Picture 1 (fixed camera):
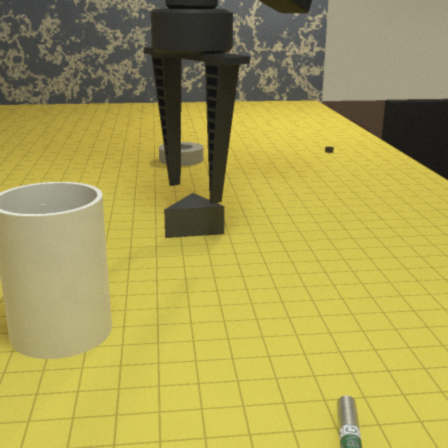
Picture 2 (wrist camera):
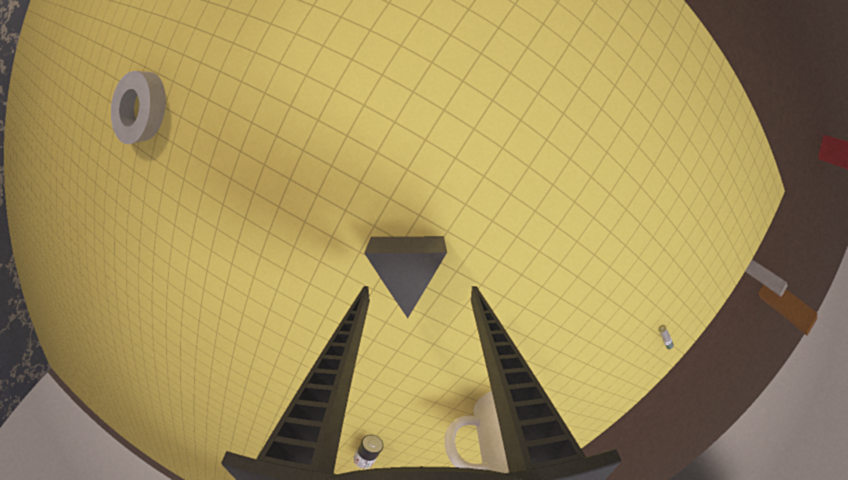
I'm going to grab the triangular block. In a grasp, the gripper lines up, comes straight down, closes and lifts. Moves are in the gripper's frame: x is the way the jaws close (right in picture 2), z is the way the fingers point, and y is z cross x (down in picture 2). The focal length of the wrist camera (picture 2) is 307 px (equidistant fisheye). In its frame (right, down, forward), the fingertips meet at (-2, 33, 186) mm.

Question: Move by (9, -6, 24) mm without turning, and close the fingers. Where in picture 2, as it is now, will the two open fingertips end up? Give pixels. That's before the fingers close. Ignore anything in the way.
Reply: (386, 267) and (479, 266)

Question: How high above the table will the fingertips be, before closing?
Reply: 17 mm

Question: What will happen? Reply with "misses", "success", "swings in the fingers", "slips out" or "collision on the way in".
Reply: collision on the way in
